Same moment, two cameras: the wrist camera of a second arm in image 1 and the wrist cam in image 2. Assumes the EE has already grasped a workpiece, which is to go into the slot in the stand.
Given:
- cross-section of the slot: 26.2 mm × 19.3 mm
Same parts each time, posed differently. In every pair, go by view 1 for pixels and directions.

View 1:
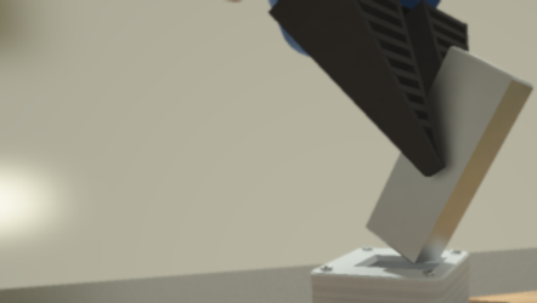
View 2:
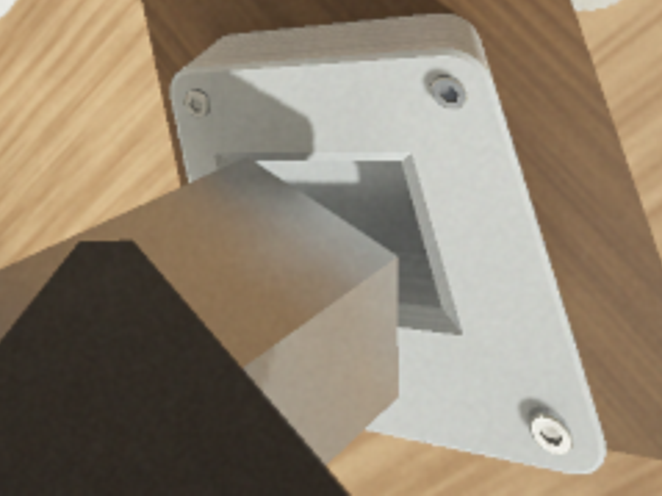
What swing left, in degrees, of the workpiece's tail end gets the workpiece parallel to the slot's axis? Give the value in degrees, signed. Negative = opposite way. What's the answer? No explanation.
26
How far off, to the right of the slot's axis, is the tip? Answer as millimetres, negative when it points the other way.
0.2
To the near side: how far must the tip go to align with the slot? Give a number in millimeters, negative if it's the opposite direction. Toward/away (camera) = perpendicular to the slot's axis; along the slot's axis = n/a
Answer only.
0.0
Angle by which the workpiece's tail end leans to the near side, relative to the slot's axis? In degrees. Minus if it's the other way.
12

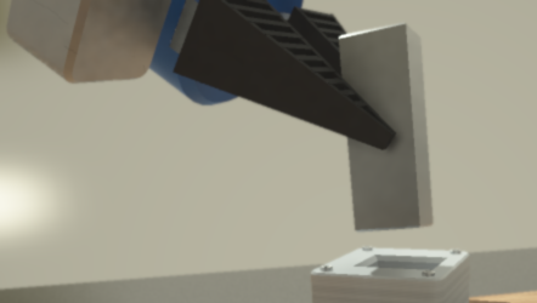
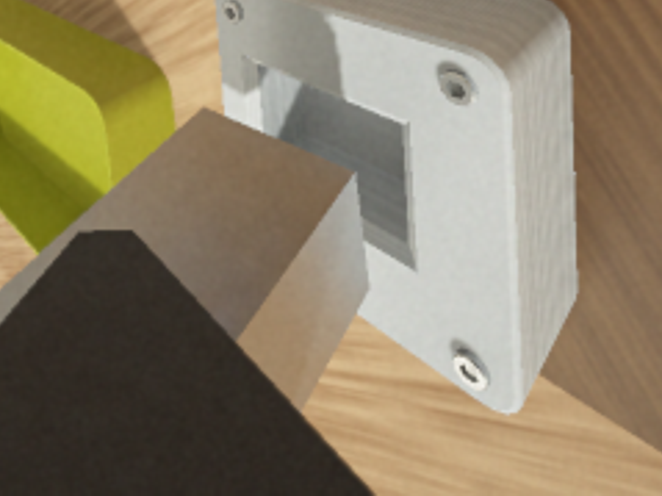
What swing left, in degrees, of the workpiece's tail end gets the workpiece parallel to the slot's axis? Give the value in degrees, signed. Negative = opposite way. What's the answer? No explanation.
-3
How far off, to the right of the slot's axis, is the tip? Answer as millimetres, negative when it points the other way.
-2.3
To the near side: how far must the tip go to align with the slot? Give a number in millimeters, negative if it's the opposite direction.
-0.8
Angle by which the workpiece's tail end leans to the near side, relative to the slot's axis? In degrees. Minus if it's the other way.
-7
